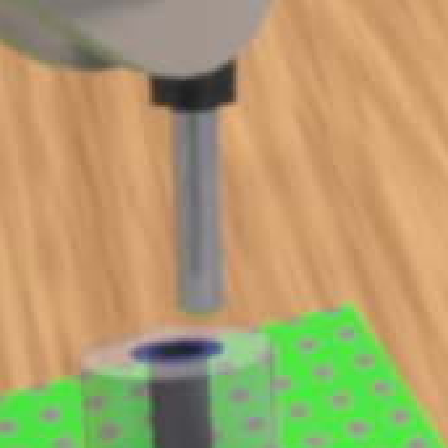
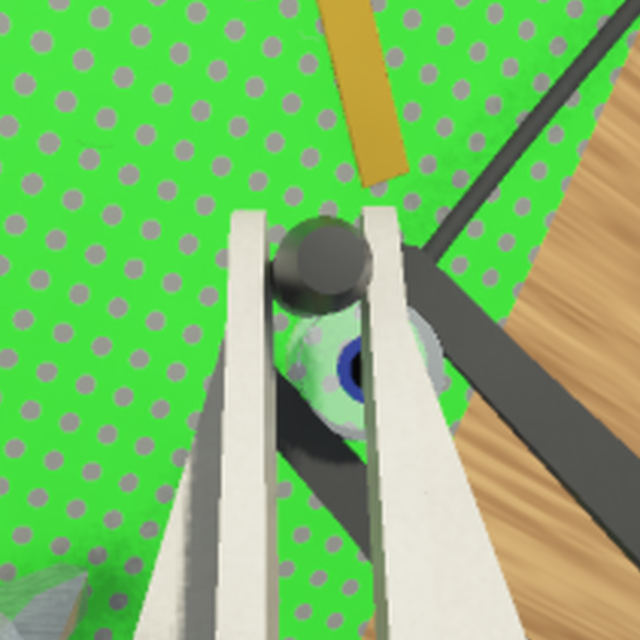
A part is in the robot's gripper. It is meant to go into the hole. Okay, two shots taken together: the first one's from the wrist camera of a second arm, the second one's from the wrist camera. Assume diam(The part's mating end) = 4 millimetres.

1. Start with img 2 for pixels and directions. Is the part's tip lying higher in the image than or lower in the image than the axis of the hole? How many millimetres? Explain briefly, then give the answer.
Tip at [298, 285], hole at [372, 369]
Gap along the axis ≈ 0.1 mm
Pushed straight in, it lands at [298, 285]
Its miss has a component of 84.1 px up in the image
Scale that way ≈ 9.56 px/mm
Offset = 84.1 / 9.56 = 8.8 mm
Answer: 8.8 mm higher

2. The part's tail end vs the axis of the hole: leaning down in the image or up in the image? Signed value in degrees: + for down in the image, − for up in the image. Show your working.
Tip at [298, 285]
50 mm back along its center line: [329, 261]
If it were straight, that would be at [305, 263]
The difference has a component of 2.3 px up in the image
At about 14.35 px/mm, that's 2.3 / 14.35 = 0.2 mm
Its tail end leans asin(0.2 / 50) = 0° that way
Answer: 0

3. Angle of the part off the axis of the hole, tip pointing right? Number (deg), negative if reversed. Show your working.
Tip at [298, 285]
50 mm back along its center line: [329, 261]
If it were straight, that would be at [305, 263]
The difference has a component of 23.8 px right
At about 14.35 px/mm, that's 23.8 / 14.35 = 1.7 mm
Its tail end leans asin(1.7 / 50) = 2° that way, so its tip points left
Answer: -2
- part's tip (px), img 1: [200, 311]
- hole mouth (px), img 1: [177, 350]
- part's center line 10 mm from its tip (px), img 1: [196, 196]
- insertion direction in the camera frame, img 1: [0.03, 0.98, 0.19]
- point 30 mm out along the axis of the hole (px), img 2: [394, 379]
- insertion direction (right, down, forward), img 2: [0.00, 0.01, 1.00]
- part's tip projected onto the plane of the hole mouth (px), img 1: [200, 313]
